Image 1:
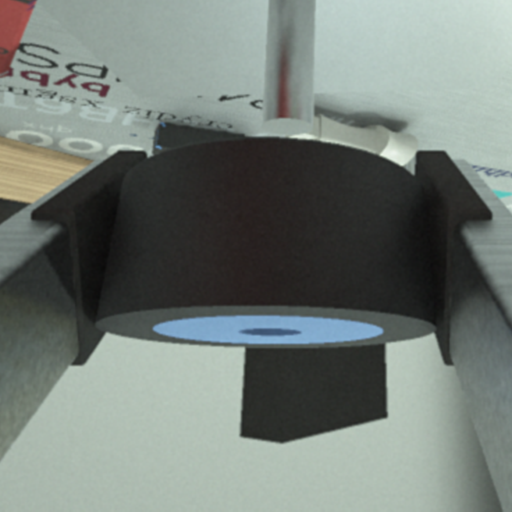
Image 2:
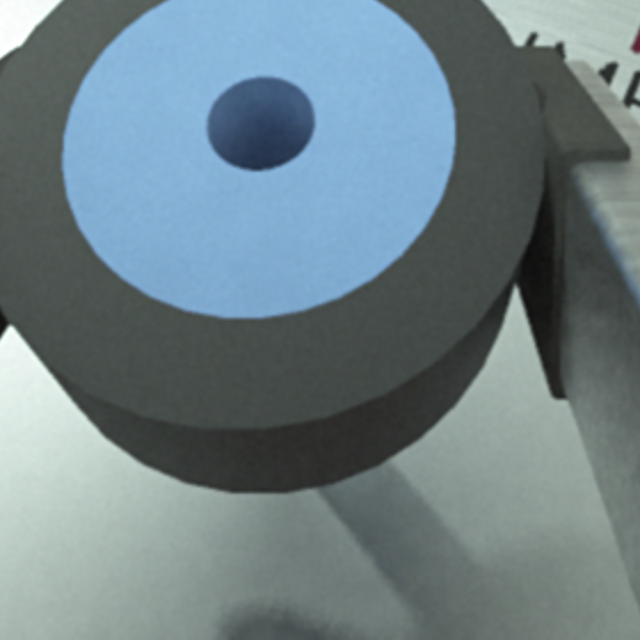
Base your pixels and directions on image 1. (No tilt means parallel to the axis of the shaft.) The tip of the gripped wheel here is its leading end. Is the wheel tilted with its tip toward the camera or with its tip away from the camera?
It's tilted 7° with its tip away from the camera.
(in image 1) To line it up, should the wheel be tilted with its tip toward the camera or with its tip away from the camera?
Tilt it 7° with its tip toward the camera.
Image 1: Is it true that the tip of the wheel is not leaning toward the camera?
Yes
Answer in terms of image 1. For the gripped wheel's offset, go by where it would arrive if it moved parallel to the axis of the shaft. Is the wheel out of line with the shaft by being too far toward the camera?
Yes
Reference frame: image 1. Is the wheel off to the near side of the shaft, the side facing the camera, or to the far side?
near
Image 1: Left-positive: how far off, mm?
1.4 mm
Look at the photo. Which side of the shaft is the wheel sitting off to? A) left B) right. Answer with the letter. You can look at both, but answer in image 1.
A
